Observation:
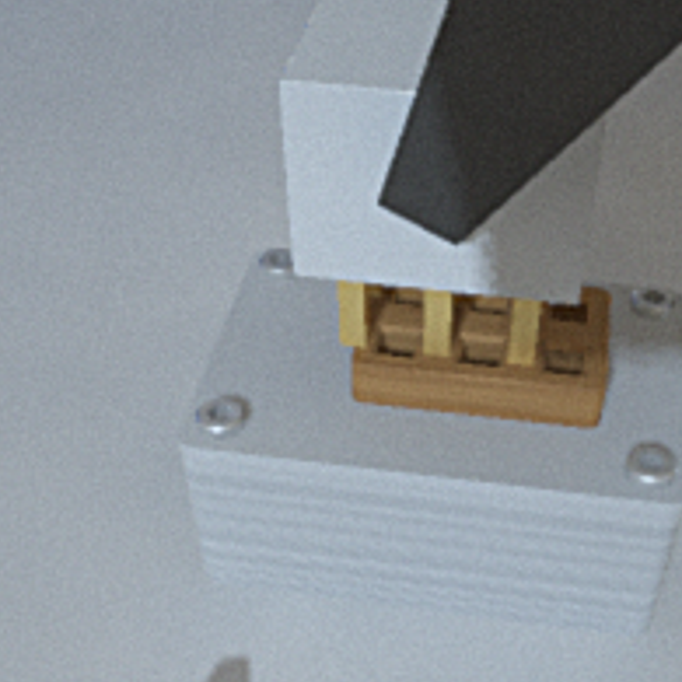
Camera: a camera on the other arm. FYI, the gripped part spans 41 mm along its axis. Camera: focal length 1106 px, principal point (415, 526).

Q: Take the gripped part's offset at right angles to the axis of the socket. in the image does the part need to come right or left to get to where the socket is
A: right
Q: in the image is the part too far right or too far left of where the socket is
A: too far left
